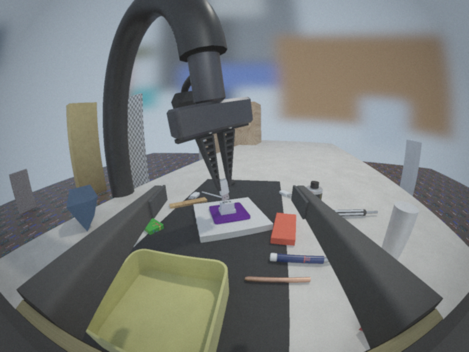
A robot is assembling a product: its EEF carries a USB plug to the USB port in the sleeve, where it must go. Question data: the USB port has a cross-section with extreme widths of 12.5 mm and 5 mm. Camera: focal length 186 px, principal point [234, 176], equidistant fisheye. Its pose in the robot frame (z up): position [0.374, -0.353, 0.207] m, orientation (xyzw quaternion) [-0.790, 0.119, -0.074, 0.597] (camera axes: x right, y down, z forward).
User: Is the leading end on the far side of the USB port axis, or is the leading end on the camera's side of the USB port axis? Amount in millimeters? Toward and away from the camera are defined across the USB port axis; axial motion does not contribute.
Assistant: Can't tell exactly from this view: probably between 13 mm to the camera's side and 5 mm to the far side. A closer look or another angle would help.
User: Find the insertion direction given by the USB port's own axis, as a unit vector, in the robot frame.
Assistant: [0.00, 0.00, -1.00]
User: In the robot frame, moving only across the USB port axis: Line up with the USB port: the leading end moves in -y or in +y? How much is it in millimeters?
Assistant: Hard to tell from this view: probably between 5 mm -y and 12 mm +y. A closer look or another angle would help.
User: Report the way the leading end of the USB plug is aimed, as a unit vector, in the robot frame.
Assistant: [0.14, 0.10, -0.99]
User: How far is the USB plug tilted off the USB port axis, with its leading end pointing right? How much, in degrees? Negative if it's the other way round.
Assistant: 7
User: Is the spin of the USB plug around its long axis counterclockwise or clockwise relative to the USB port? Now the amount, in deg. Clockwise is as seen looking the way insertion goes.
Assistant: Unclear from this view: probably between 22 deg clockwise and 45 deg counterclockwise. I'd look again from closer, or from another side.
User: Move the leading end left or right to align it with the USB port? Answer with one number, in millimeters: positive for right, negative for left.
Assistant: 2
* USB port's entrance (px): [226, 202]
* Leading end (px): [225, 199]
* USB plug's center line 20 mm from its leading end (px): [223, 189]
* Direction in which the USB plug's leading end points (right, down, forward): [0.13, 0.91, 0.40]
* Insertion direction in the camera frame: [0.02, 0.96, 0.28]
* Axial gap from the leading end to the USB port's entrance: 5 mm
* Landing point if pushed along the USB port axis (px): [225, 202]
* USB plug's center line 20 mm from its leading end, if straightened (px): [225, 188]
